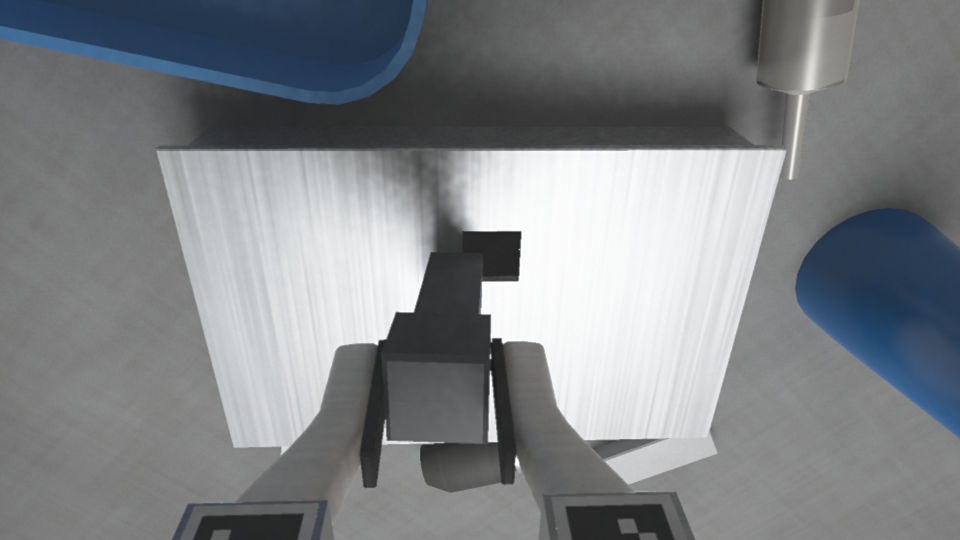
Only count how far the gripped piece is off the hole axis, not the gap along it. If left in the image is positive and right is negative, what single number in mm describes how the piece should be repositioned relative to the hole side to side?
-9.0 mm
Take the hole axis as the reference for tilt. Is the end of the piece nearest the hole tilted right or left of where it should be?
right
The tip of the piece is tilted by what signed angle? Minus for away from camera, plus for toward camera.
-7.0°
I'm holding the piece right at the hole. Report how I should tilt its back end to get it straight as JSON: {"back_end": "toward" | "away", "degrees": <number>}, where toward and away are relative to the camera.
{"back_end": "away", "degrees": 7.0}
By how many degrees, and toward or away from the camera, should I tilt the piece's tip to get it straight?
7.0 degrees, toward the camera.
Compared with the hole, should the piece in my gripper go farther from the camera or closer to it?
It should go closer to the camera.
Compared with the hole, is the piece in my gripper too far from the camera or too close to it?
It's too far from the camera.
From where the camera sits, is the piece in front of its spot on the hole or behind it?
behind
